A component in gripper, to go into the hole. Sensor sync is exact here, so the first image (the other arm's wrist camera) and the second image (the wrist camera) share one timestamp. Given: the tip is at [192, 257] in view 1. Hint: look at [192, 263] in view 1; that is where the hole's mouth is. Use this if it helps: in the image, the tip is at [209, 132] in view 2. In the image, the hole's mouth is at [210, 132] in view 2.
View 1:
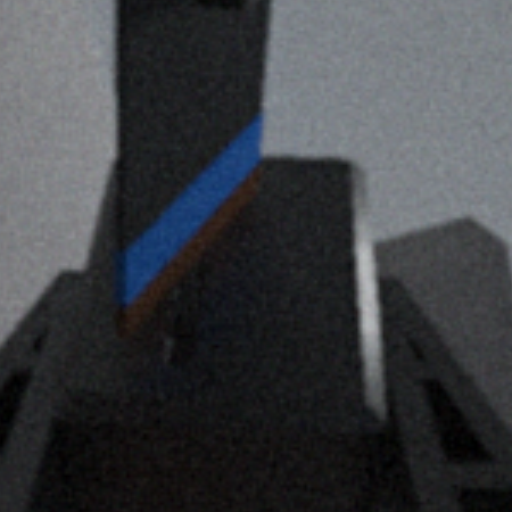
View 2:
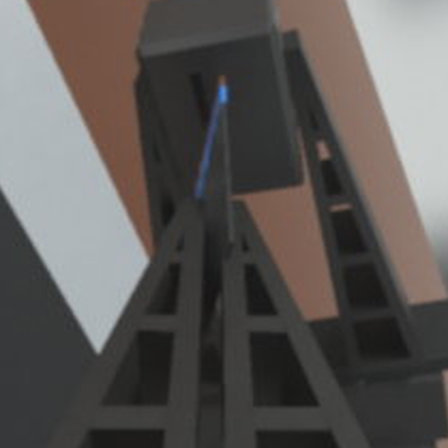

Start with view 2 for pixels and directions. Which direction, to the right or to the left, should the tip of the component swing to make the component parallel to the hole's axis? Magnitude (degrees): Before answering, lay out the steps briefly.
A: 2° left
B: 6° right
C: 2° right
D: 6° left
Tip at [209, 132]
30 mm back along its center line: [212, 223]
If it were straight, that would be at [204, 224]
The difference has a component of 7.3 px to the right
At about 5.45 px/mm, that's 7.3 / 5.45 = 1.3 mm
Its back end leans asin(1.3 / 30) = 2° that way, so its tip points to the left
Answer: C

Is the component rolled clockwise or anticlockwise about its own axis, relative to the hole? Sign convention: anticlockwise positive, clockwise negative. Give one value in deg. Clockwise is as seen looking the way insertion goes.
-24

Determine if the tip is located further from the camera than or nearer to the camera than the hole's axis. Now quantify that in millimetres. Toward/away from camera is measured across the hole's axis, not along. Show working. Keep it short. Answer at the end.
View 2: tip at [209, 132], hole at [210, 132]
View 1: tip at [192, 257], hole at [192, 263]
Let g be the gap along the axis, d the offset away from view 2's camera, and s the offset to the right in view 2
s ≈ -0.1 mm
In view 2 it looks 0.0 mm out along the axis: 0.57 g + 0.82 d = 0.0
In view 1 it looks 0.6 mm out along the axis: 0.79 g - 0.58 d - 0.22 s = 0.6
Solving: g = 0.5 mm, d = -0.3 mm
Answer: Nearer, 0.3 mm

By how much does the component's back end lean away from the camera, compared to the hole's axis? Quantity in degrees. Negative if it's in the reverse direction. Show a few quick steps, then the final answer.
Tip at [209, 132]
30 mm back along its center line: [212, 223]
If it were straight, that would be at [204, 224]
The difference has a component of 1.9 px nearer to the camera
At about 4.04 px/mm, that's 1.9 / 4.04 = 0.5 mm
Its back end leans asin(0.5 / 30) = 1° that way, so its tip points further from the camera
Answer: -1

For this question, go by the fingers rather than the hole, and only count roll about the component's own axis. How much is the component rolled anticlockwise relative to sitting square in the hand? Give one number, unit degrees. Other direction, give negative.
-10
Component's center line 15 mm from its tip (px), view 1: [198, 128]
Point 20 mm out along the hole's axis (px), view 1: [190, 86]
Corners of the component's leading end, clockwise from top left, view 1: [247, 189], [256, 192], [126, 340], [116, 336]
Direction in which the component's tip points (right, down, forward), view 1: [-0.06, 0.78, 0.63]
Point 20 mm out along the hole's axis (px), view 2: [207, 190]
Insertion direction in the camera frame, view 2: [0.01, -0.62, 0.78]
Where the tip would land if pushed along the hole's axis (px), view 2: [209, 130]
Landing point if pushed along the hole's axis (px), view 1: [192, 261]
